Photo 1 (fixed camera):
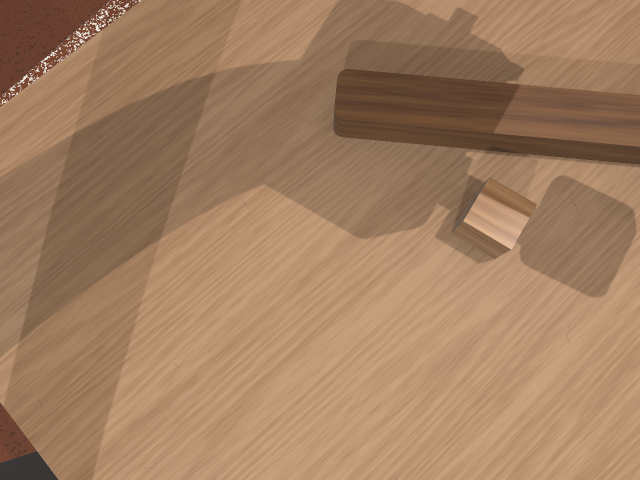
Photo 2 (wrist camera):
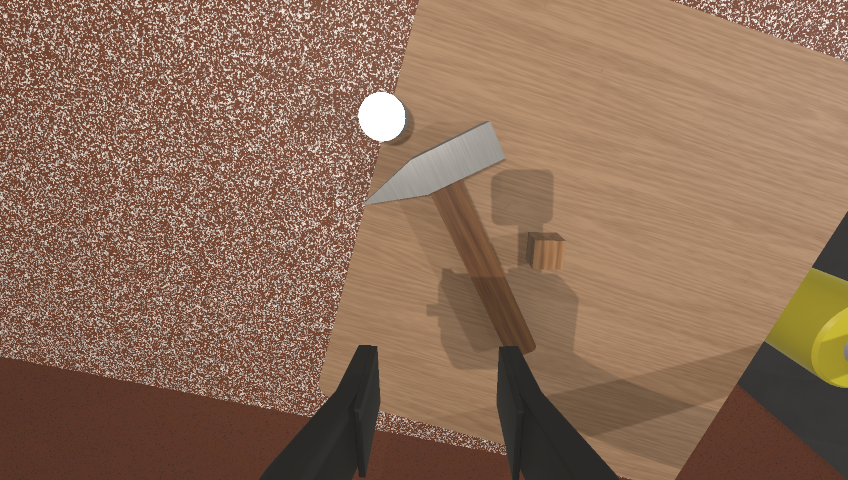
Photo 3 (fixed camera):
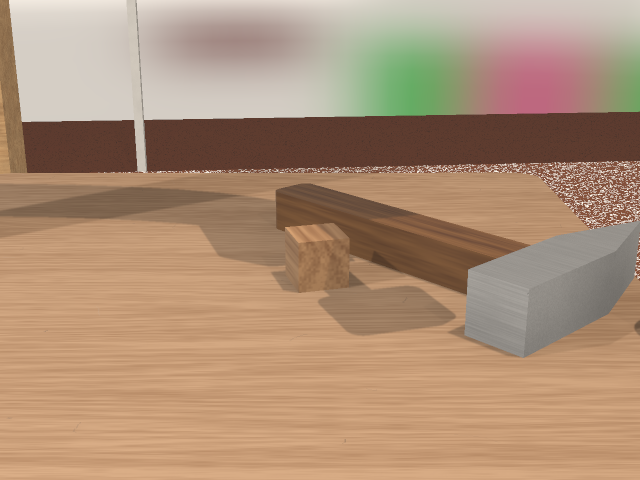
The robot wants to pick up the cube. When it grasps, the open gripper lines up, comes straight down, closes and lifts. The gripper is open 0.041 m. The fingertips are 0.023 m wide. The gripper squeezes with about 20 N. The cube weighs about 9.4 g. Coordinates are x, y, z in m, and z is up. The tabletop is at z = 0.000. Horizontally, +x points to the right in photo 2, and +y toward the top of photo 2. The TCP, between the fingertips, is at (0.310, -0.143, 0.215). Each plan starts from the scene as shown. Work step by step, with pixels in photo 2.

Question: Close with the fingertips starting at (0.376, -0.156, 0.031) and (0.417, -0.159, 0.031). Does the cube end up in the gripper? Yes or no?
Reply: Open fingertips: (518, 248) and (569, 252)
Their height above the table: 0.031 m
Way in: clear.
Between the pads: nothing. They close 0.006 m short of it.
Answer: No

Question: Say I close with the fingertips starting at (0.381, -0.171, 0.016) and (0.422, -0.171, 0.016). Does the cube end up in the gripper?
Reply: Open fingertips: (519, 260) and (568, 260)
Their height above the table: 0.016 m
Way in: clear.
The fingers overlap it by 0.009 m from their tips.
Width at the pads: 0.024 m
Once gripped, the pads press on it head-on.
Weight: about 9.4 g
Center of mass: (544, 250), 0.006 m horizontally from the middle of where it's gripped
The pads can hold that.
Answer: Yes.
